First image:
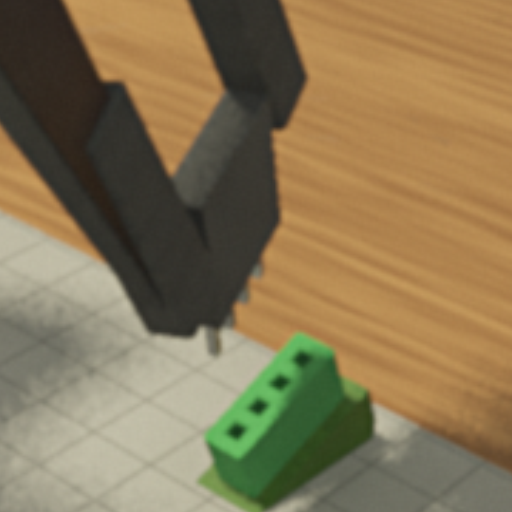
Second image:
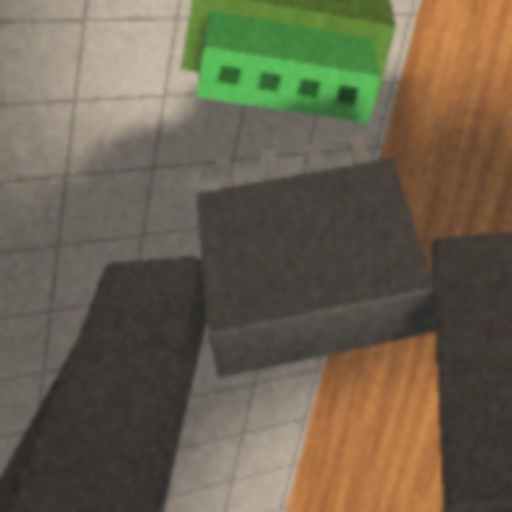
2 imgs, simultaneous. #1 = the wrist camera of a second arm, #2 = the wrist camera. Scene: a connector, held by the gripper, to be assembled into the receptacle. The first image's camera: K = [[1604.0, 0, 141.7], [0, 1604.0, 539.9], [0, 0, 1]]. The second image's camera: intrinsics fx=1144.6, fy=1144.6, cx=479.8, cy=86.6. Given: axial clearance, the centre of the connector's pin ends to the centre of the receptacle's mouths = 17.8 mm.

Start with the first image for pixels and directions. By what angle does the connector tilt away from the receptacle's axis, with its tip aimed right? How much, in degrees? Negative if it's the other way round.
-7
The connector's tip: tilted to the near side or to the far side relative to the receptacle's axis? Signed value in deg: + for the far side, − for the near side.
-3
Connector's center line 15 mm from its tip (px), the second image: [307, 237]
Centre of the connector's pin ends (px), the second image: [290, 153]
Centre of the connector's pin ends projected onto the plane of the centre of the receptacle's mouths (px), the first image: [262, 390]
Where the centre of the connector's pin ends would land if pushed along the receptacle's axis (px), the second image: [290, 77]
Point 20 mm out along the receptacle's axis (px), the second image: [289, 173]
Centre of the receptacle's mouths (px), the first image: [269, 393]
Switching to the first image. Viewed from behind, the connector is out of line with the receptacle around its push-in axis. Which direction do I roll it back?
Clockwise
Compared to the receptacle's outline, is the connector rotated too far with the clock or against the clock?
against
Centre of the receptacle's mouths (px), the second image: [288, 86]
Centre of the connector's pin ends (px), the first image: [237, 312]
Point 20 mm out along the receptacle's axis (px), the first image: [241, 305]
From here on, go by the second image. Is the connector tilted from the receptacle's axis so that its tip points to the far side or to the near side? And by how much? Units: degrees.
3° to the near side
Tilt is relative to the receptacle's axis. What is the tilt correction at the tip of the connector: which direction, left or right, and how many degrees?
Right, 7°
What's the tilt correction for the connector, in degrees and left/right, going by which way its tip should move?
7° right
